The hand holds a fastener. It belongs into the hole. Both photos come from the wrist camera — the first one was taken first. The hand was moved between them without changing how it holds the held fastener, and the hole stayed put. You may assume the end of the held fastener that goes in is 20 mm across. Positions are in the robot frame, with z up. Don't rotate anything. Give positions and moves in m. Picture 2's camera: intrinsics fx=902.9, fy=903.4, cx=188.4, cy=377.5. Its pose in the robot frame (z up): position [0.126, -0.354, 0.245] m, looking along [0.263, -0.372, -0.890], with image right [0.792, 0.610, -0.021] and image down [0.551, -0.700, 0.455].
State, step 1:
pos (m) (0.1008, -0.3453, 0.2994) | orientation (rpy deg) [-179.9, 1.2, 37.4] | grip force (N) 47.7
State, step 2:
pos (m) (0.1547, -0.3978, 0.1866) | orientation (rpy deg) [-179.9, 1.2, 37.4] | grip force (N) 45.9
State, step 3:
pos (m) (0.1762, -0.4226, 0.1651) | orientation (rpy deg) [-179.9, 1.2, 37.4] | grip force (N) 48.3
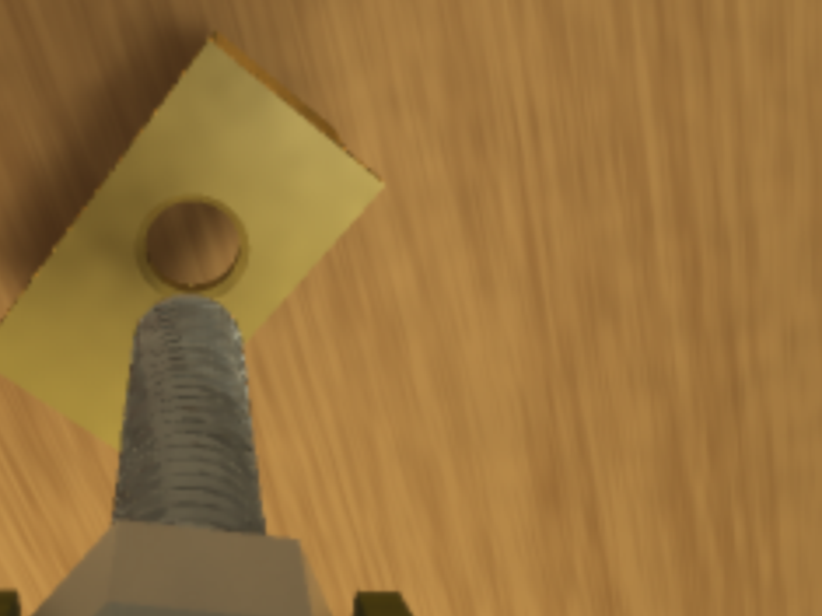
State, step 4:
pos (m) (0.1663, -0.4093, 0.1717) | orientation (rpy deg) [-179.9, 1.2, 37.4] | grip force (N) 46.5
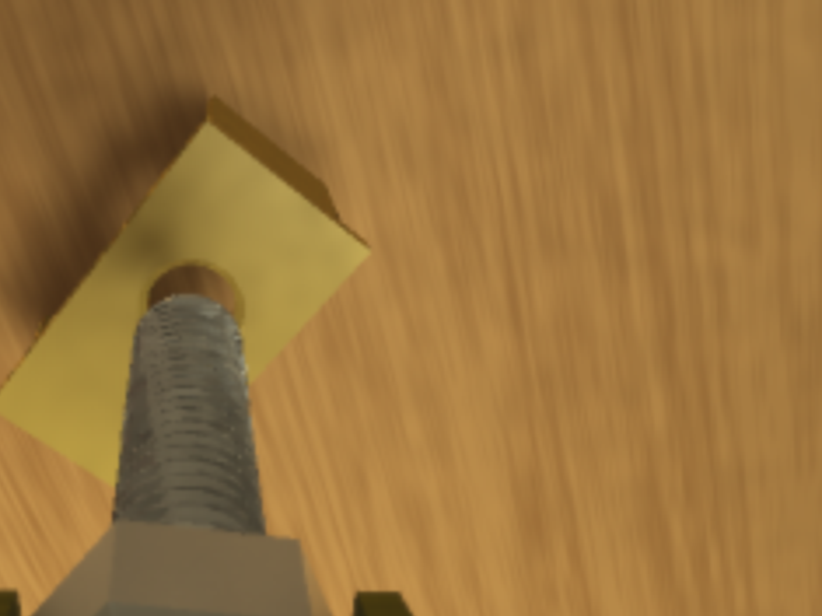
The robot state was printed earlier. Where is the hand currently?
(0.1663, -0.4093, 0.1717)
